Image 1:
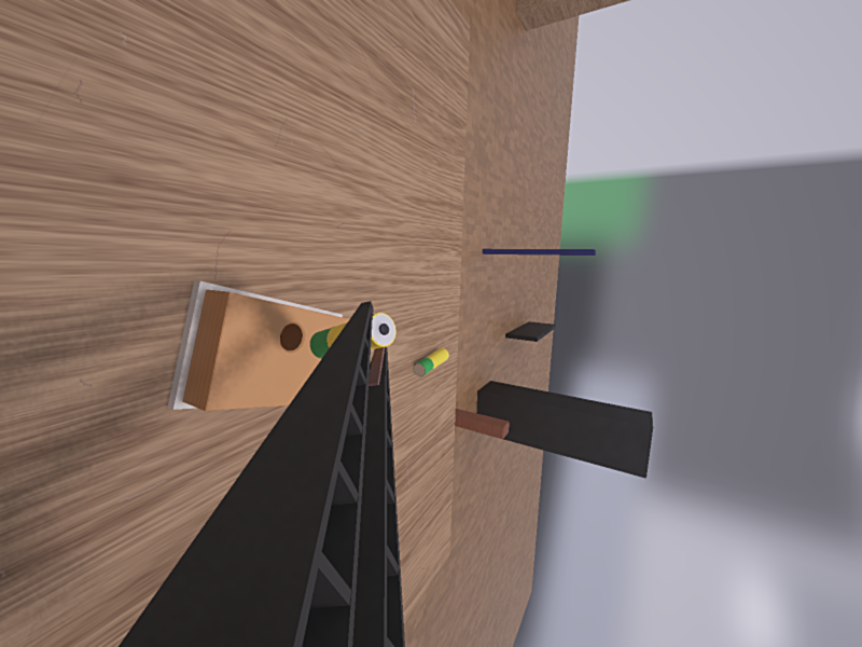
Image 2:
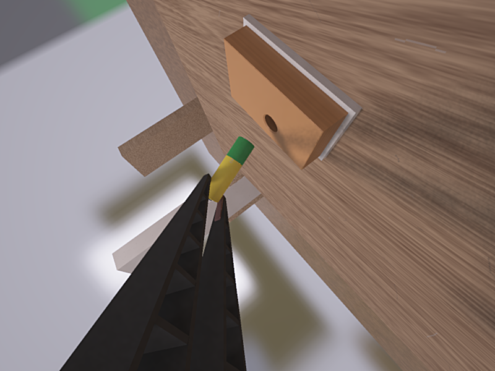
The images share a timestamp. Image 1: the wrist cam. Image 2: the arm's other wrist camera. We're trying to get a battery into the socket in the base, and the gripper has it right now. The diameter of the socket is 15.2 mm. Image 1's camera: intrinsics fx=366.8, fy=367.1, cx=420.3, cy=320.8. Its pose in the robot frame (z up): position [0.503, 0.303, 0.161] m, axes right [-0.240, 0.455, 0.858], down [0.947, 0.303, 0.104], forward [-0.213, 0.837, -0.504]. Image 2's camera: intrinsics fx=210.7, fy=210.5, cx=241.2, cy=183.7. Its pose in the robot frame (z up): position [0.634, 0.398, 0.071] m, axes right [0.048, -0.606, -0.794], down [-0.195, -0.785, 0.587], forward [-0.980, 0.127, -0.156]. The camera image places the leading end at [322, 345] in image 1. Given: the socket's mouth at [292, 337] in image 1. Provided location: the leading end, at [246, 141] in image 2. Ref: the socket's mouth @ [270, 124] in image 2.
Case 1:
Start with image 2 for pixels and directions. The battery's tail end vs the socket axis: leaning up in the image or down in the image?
Down
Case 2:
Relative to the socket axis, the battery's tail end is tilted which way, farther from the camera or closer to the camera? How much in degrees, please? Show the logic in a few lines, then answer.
If it were straight, the battery would be seen about 73° from end-on
It's seen about 79° from end-on
Its tail end leans 79 - 73 = 6° farther from the camera, so its leading end points closer to the camera
Final answer: Farther, 6 degrees
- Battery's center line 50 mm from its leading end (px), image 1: [383, 329]
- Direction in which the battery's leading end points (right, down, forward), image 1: [-0.69, 0.17, 0.70]
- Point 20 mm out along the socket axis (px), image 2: [249, 138]
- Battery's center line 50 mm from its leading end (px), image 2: [209, 197]
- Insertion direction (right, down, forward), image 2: [0.79, -0.59, 0.16]
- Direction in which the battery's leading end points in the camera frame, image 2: [0.55, -0.84, 0.01]
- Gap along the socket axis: 23.5 mm
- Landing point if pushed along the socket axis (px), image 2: [271, 124]
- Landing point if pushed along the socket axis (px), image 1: [290, 339]
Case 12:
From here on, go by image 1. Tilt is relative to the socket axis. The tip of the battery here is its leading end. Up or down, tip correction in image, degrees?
Up 13°
